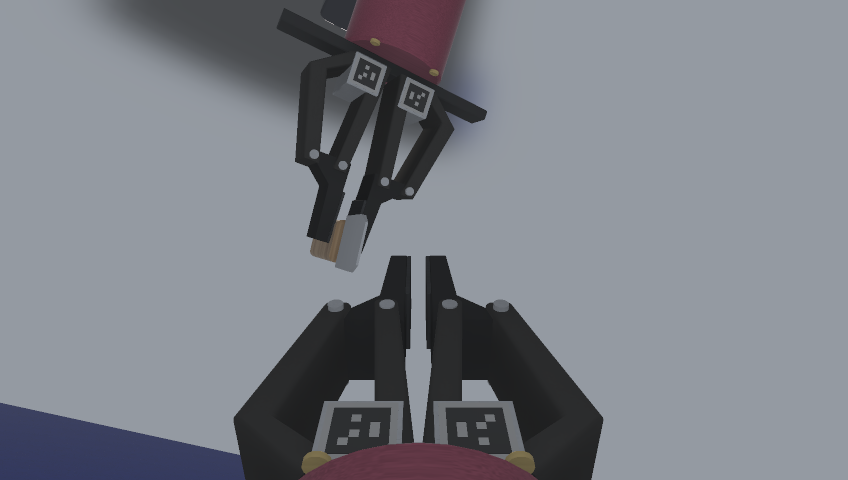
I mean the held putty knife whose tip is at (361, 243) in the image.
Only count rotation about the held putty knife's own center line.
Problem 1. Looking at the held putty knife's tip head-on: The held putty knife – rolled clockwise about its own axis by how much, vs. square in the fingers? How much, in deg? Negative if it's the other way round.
-4
